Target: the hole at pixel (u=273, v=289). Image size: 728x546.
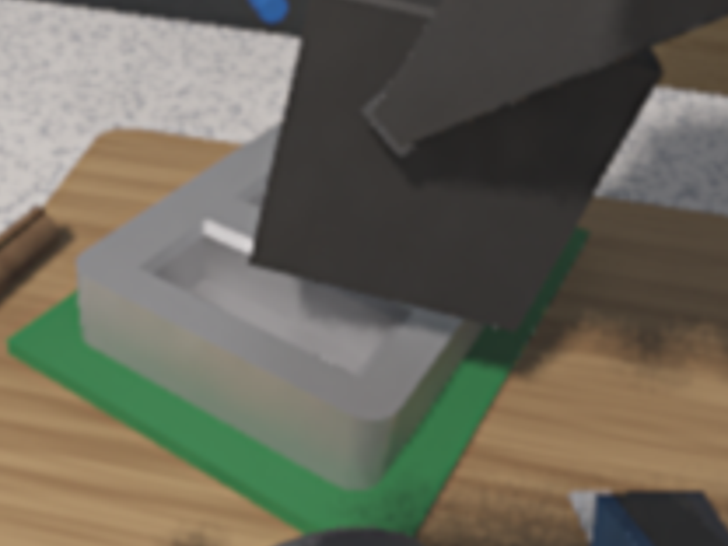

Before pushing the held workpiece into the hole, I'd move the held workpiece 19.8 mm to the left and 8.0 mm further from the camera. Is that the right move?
No. Swing the held workpiece's tail end 7° to the left and 4° further from the camera, pivoting on its bottom. Turn it 25° clockwise, as seen from its tail end. Then make that move, and push it straight in.
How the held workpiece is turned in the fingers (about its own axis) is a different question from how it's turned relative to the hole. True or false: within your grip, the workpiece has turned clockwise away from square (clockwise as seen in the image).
False
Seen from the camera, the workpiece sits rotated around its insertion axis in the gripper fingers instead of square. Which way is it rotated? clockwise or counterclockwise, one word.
counterclockwise
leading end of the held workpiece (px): (381, 267)
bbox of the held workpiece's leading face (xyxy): [252, 211, 507, 330]
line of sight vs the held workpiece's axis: 51°
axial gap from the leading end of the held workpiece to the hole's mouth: 15.0 mm
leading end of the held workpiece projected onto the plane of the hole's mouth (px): (369, 329)
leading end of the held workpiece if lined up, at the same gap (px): (279, 228)
